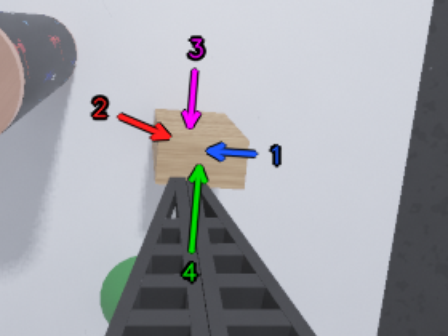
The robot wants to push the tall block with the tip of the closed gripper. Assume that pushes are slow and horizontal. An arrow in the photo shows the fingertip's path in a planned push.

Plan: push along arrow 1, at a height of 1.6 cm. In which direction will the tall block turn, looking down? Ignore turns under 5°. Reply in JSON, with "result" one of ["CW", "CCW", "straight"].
{"result": "CW"}
